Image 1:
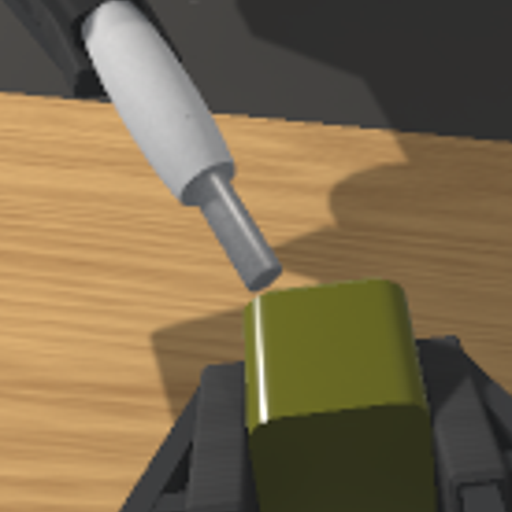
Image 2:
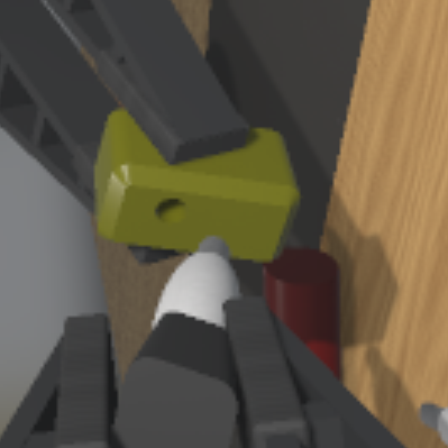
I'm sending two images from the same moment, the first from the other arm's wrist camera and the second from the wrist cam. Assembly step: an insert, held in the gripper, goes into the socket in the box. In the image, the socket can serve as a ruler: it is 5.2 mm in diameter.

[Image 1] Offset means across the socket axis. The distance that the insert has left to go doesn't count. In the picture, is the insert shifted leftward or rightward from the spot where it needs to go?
It's shifted leftward.

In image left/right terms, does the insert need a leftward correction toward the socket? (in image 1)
No

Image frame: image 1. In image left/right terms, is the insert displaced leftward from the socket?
Yes

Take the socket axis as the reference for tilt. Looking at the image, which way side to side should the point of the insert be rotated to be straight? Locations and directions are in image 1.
Left

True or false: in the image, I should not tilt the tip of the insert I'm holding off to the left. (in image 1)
False

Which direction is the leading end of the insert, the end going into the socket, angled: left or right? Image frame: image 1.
right

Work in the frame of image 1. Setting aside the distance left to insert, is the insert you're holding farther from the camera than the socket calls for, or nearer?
Farther

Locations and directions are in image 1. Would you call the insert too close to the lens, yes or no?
No

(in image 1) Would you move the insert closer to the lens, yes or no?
Yes

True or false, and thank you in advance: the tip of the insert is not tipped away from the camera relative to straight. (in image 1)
False
